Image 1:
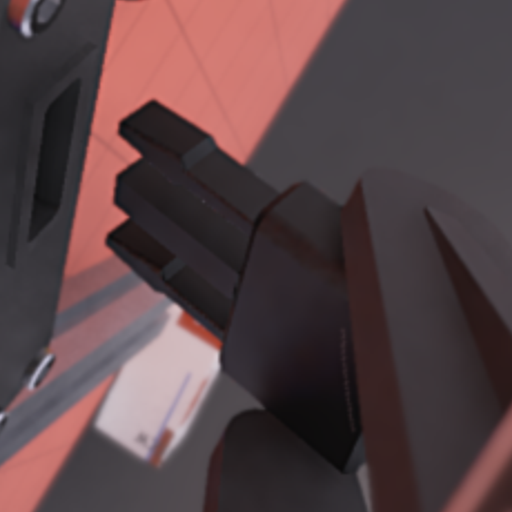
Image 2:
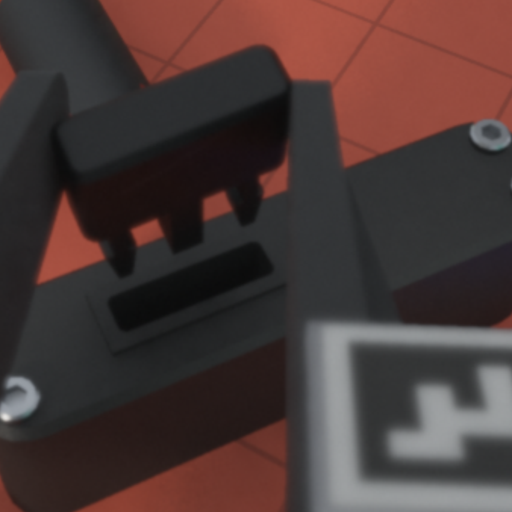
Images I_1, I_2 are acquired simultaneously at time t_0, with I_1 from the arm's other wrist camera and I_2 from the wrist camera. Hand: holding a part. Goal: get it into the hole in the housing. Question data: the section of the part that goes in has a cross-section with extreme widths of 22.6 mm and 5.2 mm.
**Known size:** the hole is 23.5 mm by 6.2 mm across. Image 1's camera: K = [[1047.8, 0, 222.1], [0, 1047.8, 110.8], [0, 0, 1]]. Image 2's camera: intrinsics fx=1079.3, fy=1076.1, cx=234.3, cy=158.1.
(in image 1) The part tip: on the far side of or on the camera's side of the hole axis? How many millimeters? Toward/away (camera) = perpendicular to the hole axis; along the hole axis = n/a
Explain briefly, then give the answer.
Image 1: tip at (128, 175), hole at (53, 164)
Image 2: tip at (181, 234), hole at (191, 285)
Let g be the gap along the axis, d the offset away from image 1's camera, and s the offset downward in image 1
s ≈ -3.2 mm
In image 1 it looks 7.3 mm out along the axis: 0.95 g + 0.31 d = 7.3
In image 2 it looks 7.0 mm out along the axis: 0.52 g + 0.72 d - 0.45 s = 7.0
Solving: g = 6.8 mm, d = 2.8 mm
Answer: far side, 2.8 mm
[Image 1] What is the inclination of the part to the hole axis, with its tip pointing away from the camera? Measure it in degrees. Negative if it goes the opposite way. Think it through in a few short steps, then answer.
If it were straight, the part would be seen about 76° from end-on
It's seen about 65° from end-on
Its tail end leans 76 - 65 = 11° towards the camera, so its tip points away from the camera
Answer: 11
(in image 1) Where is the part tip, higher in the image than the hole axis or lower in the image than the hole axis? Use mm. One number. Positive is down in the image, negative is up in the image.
-3.2
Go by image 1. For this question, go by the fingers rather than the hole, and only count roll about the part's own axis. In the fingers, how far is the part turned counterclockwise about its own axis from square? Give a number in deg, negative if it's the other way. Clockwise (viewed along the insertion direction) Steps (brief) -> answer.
Across its tip, its midline runs from (110, 187) to (145, 163)
Square in the fingers, that would run from (113, 178) to (142, 171)
So it's rolled about 28° counterclockwise
Answer: 28
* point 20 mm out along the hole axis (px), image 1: (213, 263)
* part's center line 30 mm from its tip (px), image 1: (351, 352)
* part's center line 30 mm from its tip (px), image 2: (175, 134)
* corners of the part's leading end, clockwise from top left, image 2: (104, 246), (240, 190), (256, 221), (119, 279)
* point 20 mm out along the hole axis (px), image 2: (188, 201)
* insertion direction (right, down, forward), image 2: [-0.01, 0.62, 0.79]
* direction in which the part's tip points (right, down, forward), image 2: [-0.02, 0.44, 0.90]
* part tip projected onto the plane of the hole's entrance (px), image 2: (182, 261)
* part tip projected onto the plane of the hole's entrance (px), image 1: (76, 143)
